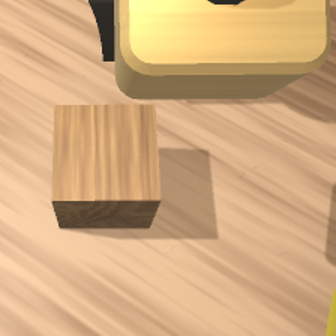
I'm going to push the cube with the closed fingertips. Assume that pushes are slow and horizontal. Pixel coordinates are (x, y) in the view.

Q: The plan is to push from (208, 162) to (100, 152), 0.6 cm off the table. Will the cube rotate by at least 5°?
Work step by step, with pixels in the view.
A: In the view, it goes mostly left.
The center of mass is at (104, 170). Projected to the push's height, it's at (104, 181).
The push's line passes above the center of mass.
Pushing left, above the center of mass, turns it counterclockwise.
Answer: Yes.
